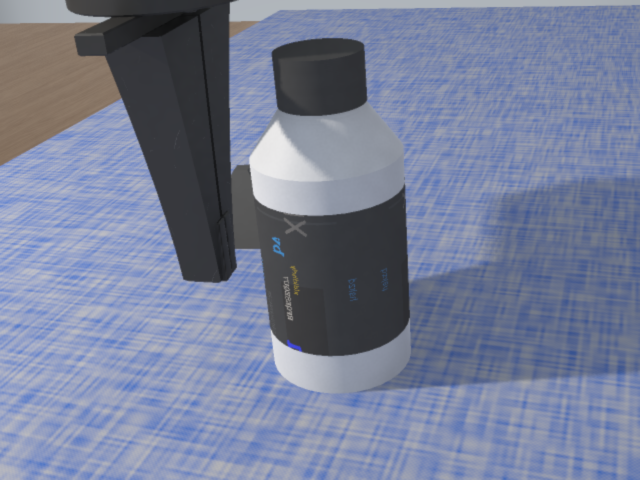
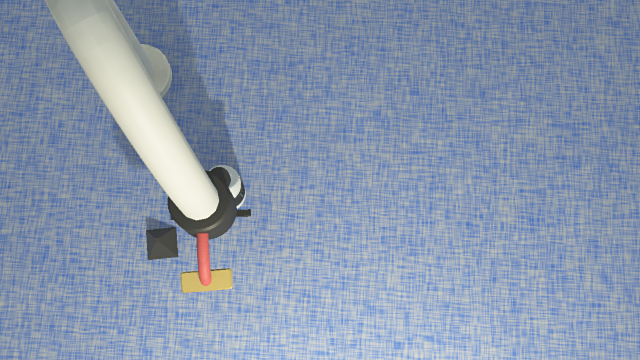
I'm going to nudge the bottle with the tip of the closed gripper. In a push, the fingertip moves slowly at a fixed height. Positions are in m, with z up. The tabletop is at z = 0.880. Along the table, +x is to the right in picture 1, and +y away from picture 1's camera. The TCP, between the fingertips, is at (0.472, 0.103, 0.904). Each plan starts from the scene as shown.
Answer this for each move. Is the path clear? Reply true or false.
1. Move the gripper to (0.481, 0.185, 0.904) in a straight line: false
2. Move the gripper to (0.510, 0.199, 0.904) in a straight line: true
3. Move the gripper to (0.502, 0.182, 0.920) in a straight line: true
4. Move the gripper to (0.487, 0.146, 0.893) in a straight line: true
